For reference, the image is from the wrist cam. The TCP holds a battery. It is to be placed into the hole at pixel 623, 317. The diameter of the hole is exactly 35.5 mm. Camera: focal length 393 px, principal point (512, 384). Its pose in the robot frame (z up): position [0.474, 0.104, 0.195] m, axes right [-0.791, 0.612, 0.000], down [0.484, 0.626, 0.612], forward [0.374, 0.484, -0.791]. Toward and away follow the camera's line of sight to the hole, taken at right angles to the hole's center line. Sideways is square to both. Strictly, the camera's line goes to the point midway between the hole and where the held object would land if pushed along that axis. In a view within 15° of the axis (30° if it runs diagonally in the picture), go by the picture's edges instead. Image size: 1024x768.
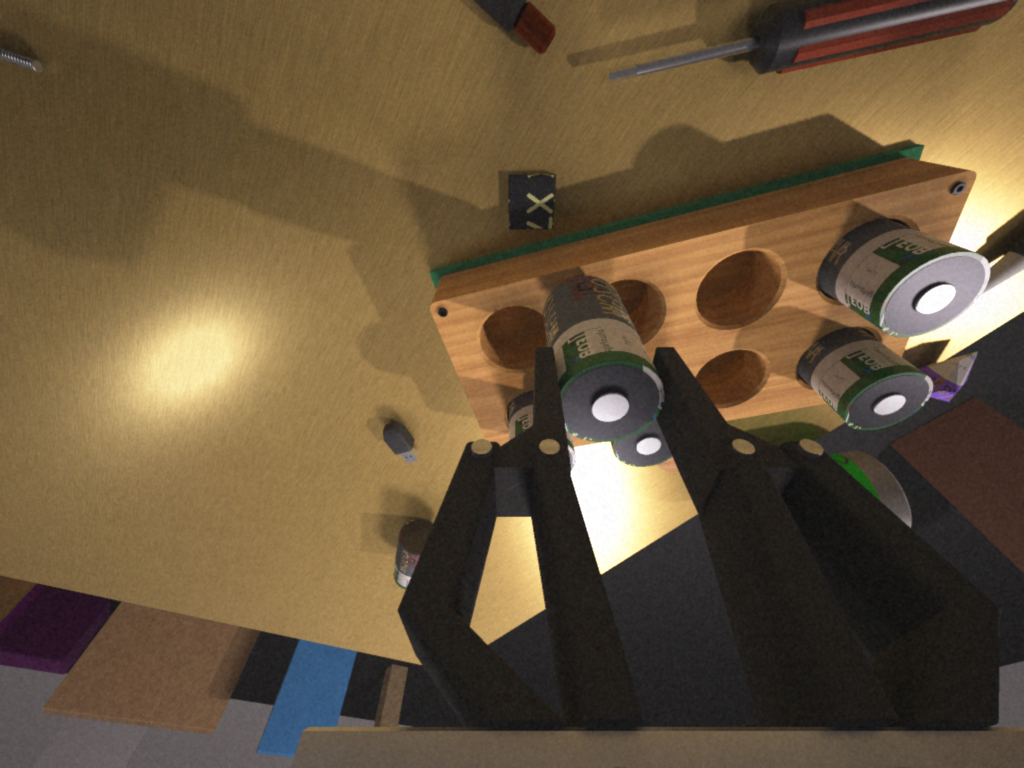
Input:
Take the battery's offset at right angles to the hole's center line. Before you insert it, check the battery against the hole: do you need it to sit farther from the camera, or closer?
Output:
Farther

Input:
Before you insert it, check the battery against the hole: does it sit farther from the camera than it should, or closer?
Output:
Closer

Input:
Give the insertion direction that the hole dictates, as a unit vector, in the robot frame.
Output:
[0.00, 0.00, -1.00]

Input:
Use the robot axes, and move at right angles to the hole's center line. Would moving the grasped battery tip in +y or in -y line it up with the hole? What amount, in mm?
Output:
+y, 19.1 mm

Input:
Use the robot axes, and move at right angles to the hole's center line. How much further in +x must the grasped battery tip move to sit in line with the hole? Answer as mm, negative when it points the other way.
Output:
-12.1

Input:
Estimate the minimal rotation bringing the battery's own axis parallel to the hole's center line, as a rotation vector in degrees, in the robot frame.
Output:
[0, 0, 0]

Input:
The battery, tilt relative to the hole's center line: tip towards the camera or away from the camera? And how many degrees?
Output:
0 deg

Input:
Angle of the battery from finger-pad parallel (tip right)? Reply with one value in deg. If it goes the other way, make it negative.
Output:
0
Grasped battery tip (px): (581, 312)
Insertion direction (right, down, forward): [0.00, -0.61, 0.79]
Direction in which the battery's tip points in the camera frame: [0.00, -0.61, 0.79]
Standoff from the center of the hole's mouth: 9.5 mm
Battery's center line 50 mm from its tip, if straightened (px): (602, 383)
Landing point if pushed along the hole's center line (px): (578, 302)
